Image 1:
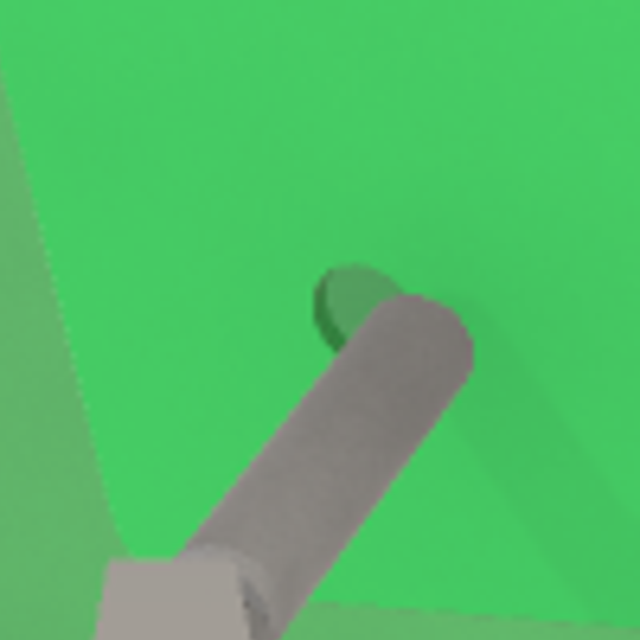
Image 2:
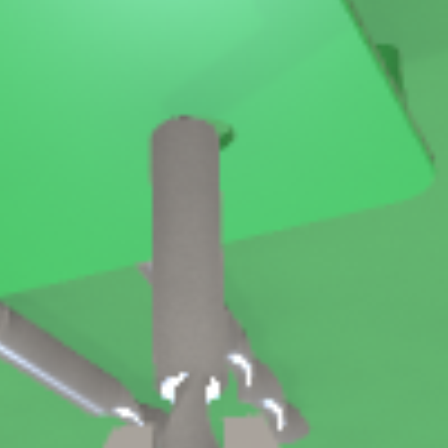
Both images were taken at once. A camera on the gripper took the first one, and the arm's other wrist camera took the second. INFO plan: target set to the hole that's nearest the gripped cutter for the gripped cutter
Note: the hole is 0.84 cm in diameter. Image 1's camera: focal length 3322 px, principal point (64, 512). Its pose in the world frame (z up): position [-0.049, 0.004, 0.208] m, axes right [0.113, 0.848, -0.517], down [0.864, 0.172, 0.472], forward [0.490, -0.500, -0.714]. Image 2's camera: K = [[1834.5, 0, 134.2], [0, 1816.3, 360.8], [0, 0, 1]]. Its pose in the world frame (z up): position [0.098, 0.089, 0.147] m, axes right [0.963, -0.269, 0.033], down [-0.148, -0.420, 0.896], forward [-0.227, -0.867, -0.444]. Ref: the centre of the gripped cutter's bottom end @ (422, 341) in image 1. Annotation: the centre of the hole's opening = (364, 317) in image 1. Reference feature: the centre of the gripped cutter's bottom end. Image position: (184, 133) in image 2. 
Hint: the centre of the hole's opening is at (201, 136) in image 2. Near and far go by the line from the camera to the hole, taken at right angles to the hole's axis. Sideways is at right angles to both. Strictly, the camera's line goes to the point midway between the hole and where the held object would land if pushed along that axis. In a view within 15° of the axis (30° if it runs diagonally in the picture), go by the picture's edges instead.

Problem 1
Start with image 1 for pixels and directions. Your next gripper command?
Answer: Tilt the gripped cutter's back end 4.4 deg up in the image and 4.1 deg farther from the camera, pivoting on its leading end. Move the gripped cutter 4.1 mm up in the image and 4.8 mm farther from the camera. Then slide it straight in.
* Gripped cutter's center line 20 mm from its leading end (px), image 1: (317, 479)
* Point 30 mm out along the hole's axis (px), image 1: (155, 516)
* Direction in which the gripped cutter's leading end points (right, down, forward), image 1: [0.43, -0.49, 0.76]
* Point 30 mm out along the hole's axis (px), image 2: (213, 349)
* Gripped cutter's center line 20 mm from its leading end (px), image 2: (187, 267)
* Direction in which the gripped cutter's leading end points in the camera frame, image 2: [0.00, -0.85, 0.53]
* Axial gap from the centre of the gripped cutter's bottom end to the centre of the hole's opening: 3.3 mm
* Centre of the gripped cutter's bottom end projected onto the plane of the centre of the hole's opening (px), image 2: (183, 110)
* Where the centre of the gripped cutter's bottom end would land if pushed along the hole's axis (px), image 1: (443, 321)
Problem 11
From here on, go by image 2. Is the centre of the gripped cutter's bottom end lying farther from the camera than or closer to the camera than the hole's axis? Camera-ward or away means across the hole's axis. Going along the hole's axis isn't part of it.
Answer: Closer
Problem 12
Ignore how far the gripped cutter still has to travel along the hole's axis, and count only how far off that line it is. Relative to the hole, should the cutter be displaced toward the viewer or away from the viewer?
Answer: Away from the viewer
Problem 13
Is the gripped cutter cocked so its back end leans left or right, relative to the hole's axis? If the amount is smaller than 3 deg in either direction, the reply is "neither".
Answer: neither
